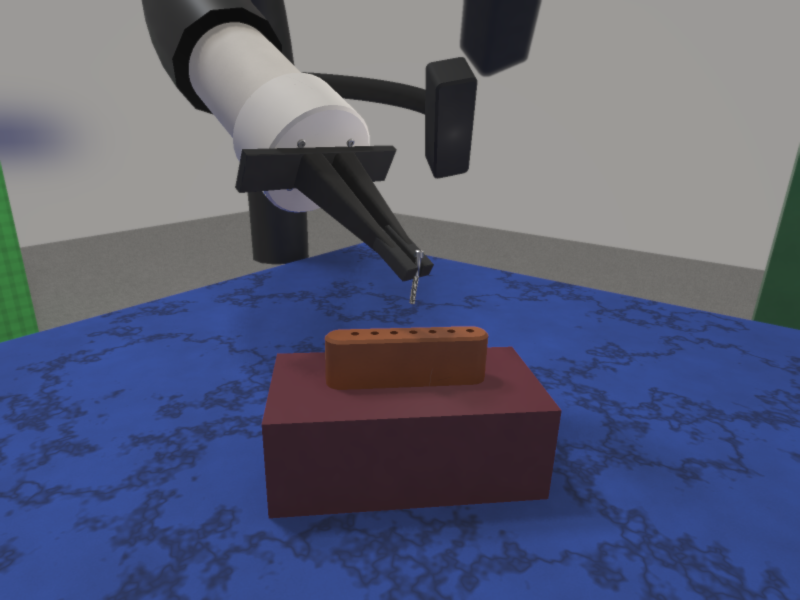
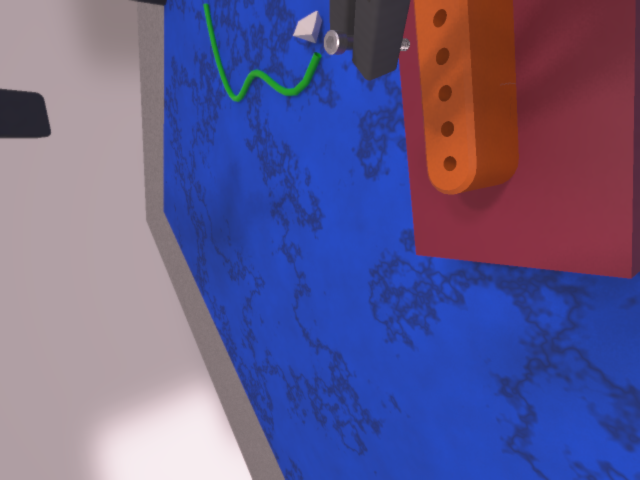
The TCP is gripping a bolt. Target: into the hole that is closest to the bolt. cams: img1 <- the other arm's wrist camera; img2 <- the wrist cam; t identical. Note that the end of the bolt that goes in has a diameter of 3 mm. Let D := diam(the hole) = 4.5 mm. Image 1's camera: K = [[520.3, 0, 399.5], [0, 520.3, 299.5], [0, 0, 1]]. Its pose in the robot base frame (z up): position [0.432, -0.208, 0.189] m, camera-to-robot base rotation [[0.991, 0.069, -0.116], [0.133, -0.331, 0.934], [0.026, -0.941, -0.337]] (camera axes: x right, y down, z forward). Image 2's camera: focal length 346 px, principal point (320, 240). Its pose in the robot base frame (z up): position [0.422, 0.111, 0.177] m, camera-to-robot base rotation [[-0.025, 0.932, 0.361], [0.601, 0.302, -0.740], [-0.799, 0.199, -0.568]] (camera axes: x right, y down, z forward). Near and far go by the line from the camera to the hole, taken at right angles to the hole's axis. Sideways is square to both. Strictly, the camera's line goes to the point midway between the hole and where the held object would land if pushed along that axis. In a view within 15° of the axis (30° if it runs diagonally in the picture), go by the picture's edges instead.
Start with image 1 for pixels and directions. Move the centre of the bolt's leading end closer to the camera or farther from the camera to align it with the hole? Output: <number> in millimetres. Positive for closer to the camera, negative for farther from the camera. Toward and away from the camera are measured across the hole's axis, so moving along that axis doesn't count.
-0.1

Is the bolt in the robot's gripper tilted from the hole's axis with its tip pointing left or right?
left

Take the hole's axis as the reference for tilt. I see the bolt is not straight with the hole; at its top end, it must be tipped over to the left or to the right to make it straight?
It must be tipped to the left.

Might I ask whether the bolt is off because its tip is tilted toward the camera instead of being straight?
Yes

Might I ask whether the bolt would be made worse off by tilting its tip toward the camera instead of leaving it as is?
Yes
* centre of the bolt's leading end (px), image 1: (411, 303)
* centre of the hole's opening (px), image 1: (413, 332)
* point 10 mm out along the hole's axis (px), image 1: (414, 314)
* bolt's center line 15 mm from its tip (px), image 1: (416, 275)
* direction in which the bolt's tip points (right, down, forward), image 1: [-0.14, 0.96, 0.25]
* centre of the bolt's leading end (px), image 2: (405, 44)
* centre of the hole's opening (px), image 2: (442, 56)
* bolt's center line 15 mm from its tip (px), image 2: (368, 43)
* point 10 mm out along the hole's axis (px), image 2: (420, 52)
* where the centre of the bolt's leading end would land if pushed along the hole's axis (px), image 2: (442, 51)
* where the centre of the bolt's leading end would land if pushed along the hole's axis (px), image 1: (410, 332)
